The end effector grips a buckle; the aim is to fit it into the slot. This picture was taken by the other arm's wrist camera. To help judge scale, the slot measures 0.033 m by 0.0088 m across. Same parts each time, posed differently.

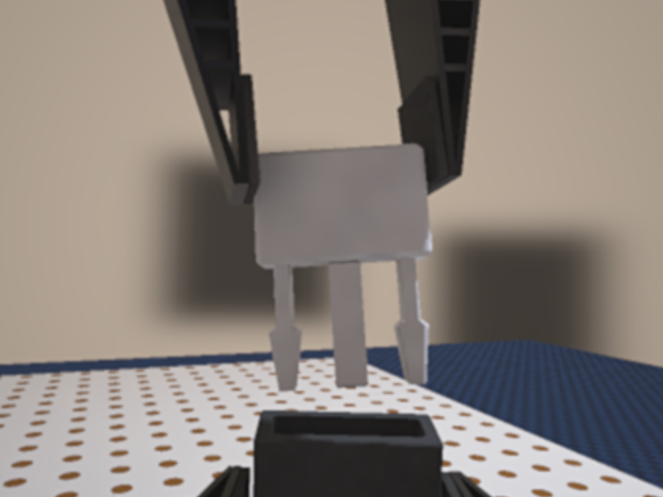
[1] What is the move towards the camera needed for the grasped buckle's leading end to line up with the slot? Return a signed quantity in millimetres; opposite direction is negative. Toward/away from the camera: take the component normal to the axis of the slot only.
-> -7
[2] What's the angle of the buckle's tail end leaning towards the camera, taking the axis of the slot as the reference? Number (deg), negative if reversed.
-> -13
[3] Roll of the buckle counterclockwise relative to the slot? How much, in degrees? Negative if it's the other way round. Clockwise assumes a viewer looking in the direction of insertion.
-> -2
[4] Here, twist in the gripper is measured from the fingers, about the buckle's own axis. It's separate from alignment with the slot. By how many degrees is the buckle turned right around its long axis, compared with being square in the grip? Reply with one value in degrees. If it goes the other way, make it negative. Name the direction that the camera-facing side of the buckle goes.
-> -14
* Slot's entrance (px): [347, 425]

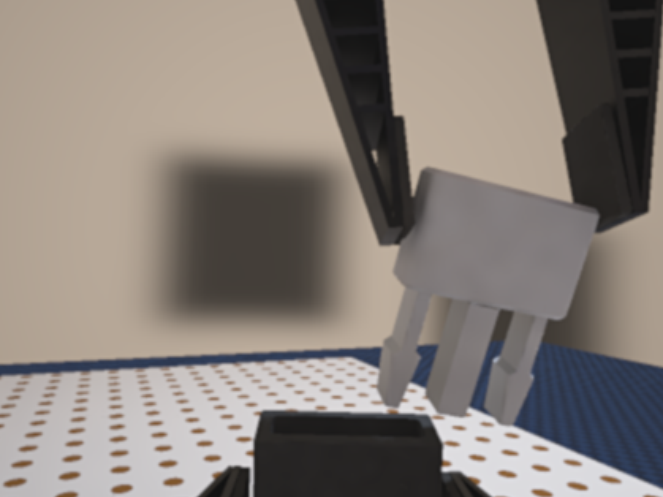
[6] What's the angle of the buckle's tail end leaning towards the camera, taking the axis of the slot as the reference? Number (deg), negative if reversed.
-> 2
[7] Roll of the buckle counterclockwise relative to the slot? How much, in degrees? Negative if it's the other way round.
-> 9
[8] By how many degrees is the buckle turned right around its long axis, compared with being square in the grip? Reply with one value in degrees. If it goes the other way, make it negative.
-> 8
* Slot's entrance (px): [347, 425]

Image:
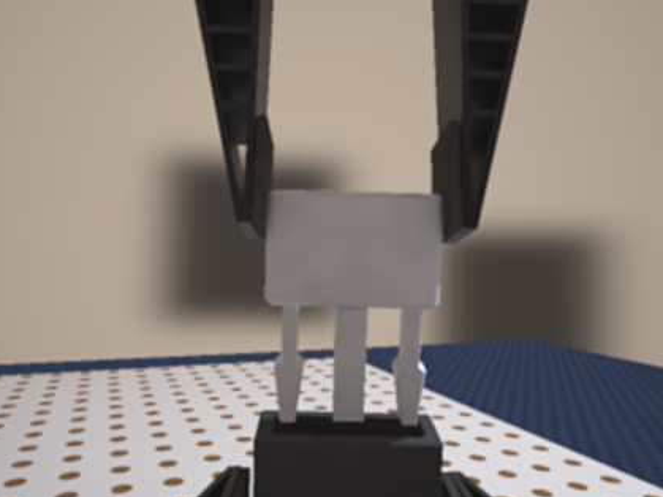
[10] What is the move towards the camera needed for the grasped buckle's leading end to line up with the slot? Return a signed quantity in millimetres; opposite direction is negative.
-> 0
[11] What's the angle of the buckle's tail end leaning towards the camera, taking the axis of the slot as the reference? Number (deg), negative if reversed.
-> 0
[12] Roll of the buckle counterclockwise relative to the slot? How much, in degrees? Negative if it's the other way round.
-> 0
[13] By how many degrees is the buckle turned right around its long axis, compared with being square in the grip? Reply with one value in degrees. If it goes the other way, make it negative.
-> 0
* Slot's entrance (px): [347, 425]
